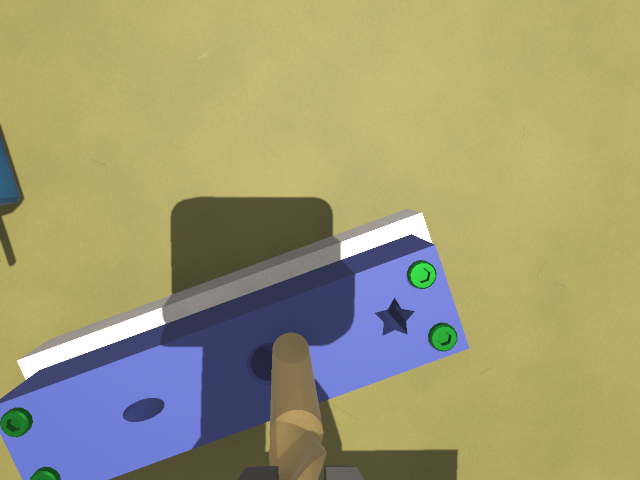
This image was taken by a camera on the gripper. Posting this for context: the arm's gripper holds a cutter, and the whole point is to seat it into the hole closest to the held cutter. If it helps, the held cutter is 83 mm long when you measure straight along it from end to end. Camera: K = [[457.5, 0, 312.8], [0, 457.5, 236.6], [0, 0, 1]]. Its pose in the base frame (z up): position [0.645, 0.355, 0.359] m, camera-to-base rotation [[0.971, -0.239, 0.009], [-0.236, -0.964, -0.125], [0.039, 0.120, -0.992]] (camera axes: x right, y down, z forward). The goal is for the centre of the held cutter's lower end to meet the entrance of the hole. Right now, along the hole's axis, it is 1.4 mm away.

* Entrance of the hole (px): (269, 364)
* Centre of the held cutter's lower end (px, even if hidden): (290, 348)
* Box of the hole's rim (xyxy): [250, 346, 287, 382]
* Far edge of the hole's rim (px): (267, 382)
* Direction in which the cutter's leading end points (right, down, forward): [-0.08, -0.14, 0.99]
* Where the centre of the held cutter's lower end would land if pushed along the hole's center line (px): (290, 346)
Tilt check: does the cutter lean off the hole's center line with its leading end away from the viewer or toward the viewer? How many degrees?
1 degree toward
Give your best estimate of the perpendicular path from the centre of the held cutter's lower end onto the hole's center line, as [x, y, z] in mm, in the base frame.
[-6.2, -3.0, 0.0]
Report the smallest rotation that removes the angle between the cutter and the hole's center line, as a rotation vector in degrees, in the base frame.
[-2, -2, 0]
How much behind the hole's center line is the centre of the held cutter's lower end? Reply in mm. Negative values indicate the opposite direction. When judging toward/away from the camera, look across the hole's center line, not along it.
-5
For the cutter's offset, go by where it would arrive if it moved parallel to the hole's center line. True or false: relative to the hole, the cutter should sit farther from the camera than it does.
True
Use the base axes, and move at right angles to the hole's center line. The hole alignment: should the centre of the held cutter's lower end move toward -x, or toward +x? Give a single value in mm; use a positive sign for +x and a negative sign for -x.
-6
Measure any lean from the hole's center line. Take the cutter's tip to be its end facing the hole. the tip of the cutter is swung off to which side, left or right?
left
